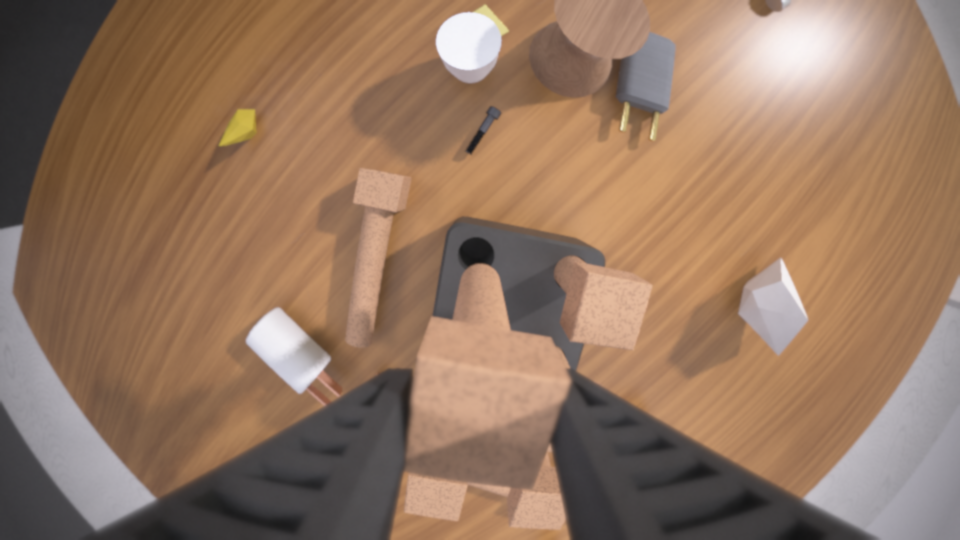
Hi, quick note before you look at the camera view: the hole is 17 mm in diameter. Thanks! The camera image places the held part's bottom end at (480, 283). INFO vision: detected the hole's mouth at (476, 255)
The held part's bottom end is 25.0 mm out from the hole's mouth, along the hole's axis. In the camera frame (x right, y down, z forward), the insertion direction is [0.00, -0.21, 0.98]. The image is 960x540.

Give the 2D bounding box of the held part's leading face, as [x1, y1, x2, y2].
[460, 264, 500, 302]
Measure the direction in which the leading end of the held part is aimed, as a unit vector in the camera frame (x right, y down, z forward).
[0.00, -0.21, 0.98]
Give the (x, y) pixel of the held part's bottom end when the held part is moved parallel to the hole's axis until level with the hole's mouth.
(480, 270)
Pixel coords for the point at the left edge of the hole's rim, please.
(457, 255)
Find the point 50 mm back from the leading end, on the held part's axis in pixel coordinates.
(480, 327)
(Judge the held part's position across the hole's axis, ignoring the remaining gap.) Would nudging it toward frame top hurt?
No
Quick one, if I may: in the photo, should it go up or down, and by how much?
Up, 7 mm
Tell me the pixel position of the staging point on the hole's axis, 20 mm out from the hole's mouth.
(475, 263)
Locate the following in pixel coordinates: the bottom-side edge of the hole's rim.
(476, 273)
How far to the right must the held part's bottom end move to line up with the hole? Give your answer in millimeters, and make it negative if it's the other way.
-2
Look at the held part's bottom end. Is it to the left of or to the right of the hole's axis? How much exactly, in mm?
Right, 2 mm
